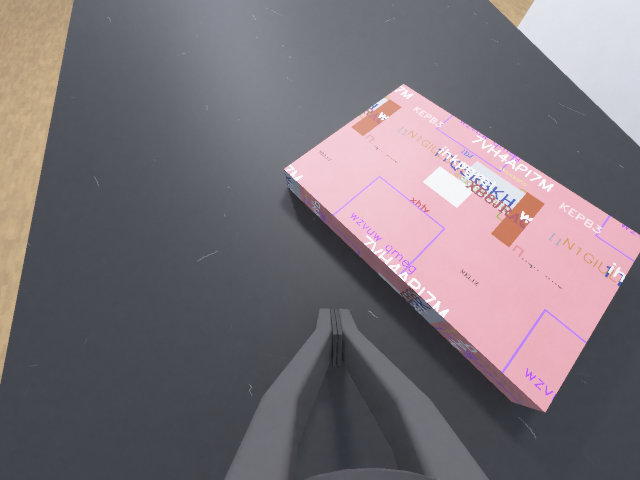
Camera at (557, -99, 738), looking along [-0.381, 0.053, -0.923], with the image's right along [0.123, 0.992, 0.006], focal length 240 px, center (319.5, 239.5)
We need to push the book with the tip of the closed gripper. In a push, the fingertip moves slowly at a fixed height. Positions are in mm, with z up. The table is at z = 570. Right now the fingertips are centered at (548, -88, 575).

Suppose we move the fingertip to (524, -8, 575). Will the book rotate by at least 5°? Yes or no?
Yes
